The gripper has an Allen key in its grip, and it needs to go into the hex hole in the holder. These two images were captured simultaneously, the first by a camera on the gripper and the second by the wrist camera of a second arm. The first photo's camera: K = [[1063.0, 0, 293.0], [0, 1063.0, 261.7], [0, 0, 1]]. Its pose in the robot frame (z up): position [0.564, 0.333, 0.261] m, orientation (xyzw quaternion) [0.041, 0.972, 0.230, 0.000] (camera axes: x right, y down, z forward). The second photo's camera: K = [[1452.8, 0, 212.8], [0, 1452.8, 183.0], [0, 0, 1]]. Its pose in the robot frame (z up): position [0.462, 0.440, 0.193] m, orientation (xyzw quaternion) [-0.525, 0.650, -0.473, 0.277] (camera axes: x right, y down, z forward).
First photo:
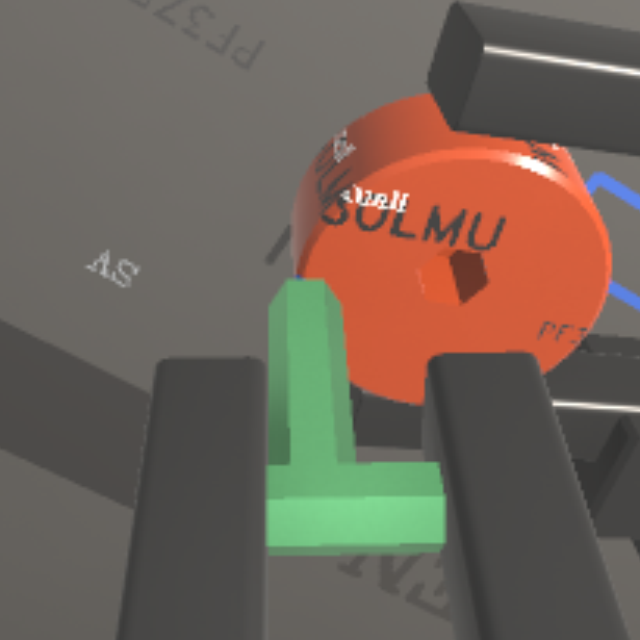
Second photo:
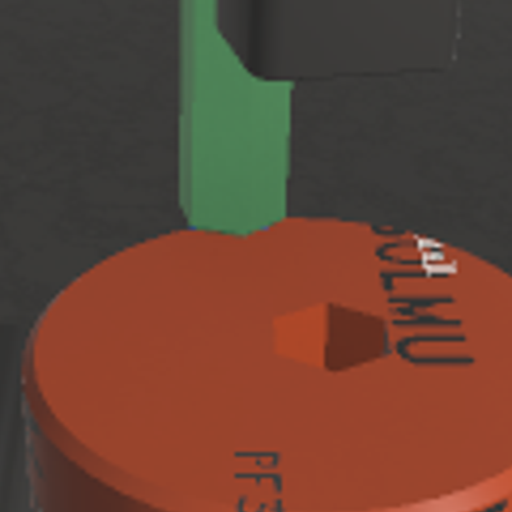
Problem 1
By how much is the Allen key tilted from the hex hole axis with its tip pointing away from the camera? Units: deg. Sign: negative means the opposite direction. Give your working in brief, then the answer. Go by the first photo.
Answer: If it were straight, the Allen key would be seen about 37° from end-on
It's seen about 36° from end-on
Its rear end leans 37 - 36 = 1° nearer to the camera, so its tip points further from the camera
So: 1

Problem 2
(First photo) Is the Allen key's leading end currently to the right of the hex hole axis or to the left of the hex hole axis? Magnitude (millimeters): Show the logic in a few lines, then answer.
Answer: Tip at (305, 302), hex hole at (453, 277)
Gap along the axis ≈ 0.7 mm
Pushed straight in, it lands at (304, 299)
Its miss has a component of 150.1 px to the left
Scale that way ≈ 7.83 px/mm
Offset = 150.1 / 7.83 = 19.2 mm
So: left, 19.2 mm

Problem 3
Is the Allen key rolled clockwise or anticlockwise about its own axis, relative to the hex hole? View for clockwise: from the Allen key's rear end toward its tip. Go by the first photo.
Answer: anticlockwise
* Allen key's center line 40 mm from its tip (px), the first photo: (315, 543)
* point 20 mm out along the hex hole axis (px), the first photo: (480, 381)
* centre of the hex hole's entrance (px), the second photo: (331, 335)
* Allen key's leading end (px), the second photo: (231, 215)
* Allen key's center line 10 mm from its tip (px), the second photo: (234, 106)
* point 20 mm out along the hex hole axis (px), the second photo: (342, 84)
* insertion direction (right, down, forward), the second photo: [0.00, 0.90, 0.44]
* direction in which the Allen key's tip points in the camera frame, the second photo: [-0.02, 0.91, 0.42]
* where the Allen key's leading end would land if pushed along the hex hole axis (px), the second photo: (231, 223)

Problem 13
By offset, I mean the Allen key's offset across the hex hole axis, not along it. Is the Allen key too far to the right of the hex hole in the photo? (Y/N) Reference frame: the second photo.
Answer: N

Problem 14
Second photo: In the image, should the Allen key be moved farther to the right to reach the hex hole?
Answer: Yes

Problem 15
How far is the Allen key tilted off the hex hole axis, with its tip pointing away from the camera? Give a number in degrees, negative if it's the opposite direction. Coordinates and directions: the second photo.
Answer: -1

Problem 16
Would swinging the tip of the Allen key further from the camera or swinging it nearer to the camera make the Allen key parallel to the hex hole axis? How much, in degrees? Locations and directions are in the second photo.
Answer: further, 1°
